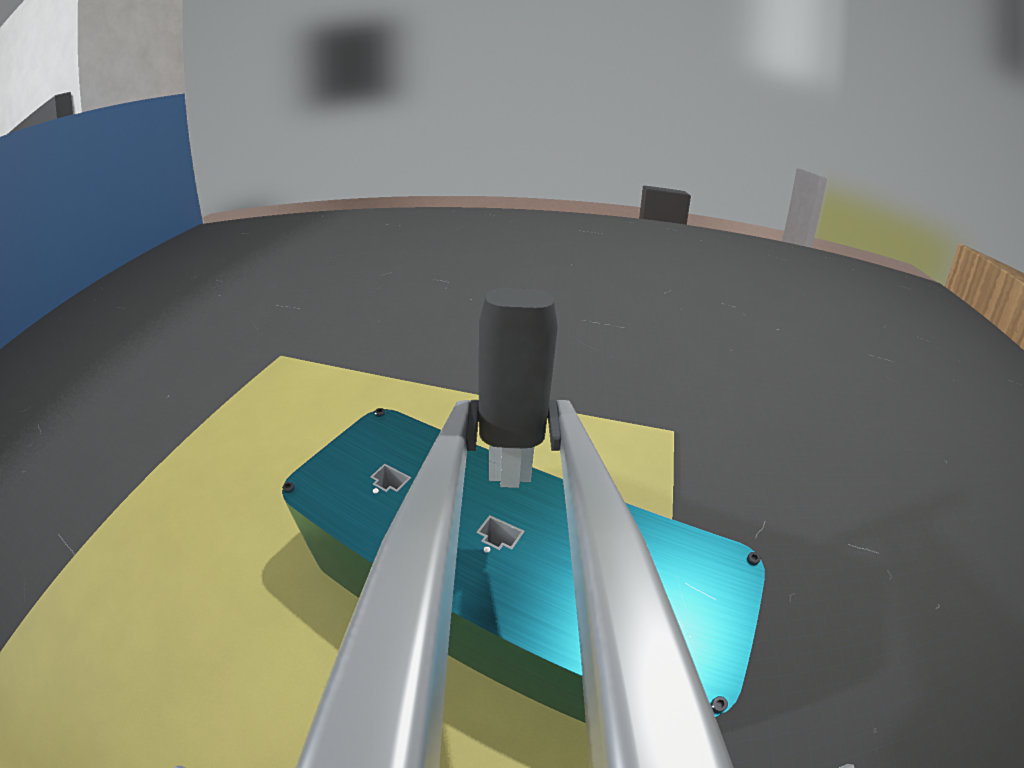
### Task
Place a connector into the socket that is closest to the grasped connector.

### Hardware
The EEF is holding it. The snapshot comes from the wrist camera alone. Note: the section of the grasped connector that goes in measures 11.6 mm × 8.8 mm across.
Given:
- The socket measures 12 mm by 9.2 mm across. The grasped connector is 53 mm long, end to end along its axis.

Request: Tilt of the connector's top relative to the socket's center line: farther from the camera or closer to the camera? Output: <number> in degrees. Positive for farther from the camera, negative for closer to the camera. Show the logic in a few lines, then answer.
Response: If it were straight, the connector would be seen about 44° from end-on
It's seen about 43° from end-on
Its top leans 44 - 43 = 1° closer to the camera, so its leading end points farther from the camera
Final answer: -1
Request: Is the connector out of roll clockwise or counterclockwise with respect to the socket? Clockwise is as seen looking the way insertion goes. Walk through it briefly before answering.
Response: Across its leading end, its midline runs from (489, 472) to (530, 473)
Matched to the socket, that would run from (492, 465) to (528, 481)
So it's rolled about 29° counterclockwise
Final answer: Counterclockwise
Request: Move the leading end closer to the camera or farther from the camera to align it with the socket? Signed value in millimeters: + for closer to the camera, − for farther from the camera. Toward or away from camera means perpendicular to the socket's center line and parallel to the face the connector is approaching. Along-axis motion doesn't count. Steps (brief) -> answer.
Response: Leading end at (509, 473), socket at (500, 531)
Gap along the axis ≈ 29.9 mm
Pushed straight in, it lands at (508, 535)
Its miss has a component of 3.2 px closer to the camera
Scale that way ≈ 2.41 px/mm
Offset = 3.2 / 2.41 = 1.3 mm
Final answer: -1.3
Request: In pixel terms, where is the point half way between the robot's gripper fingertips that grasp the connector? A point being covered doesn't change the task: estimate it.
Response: (513, 405)
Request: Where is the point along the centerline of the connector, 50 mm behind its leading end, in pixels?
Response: (519, 311)
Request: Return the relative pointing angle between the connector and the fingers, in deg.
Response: 88 deg
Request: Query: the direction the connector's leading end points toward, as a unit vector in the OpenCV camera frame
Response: [-0.04, 0.82, 0.57]
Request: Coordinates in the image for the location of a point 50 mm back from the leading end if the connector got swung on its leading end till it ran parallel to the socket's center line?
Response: (513, 310)
